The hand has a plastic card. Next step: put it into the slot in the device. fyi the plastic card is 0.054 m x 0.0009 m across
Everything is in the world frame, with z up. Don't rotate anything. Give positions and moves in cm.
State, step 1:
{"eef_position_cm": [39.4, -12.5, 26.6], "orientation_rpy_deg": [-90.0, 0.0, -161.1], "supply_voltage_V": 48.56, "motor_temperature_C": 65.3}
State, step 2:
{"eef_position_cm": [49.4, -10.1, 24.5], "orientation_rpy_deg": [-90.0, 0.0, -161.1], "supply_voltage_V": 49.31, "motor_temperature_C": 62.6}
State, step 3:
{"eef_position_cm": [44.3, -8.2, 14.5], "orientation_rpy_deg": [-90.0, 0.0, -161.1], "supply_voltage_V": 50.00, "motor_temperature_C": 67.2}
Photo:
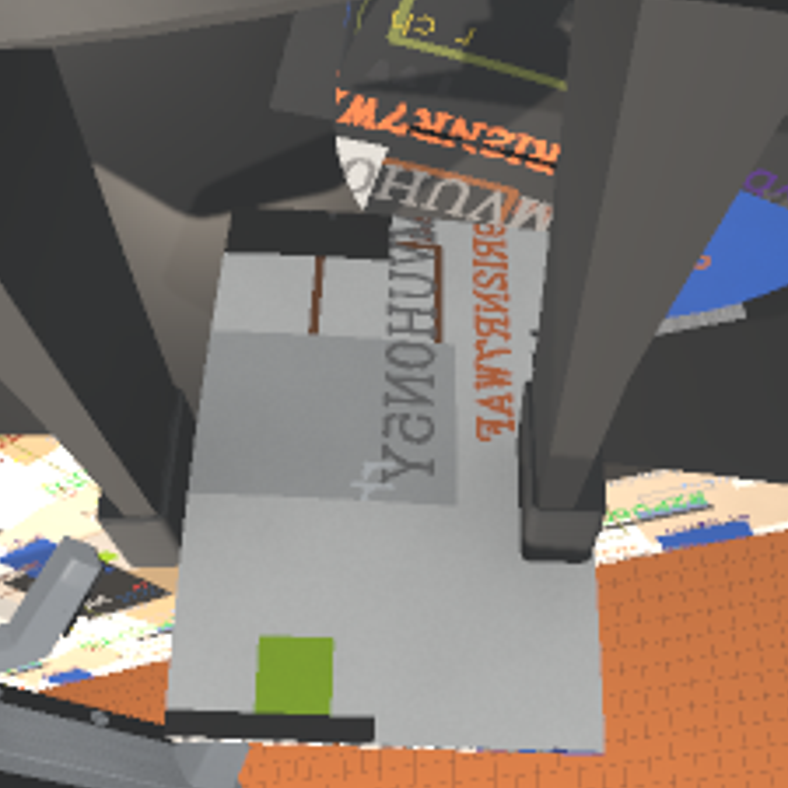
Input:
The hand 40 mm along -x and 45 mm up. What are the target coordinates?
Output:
[40.3, -8.2, 19.0]

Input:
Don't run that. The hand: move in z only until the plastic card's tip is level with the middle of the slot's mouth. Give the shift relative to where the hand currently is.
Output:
[0.0, 0.0, -2.7]
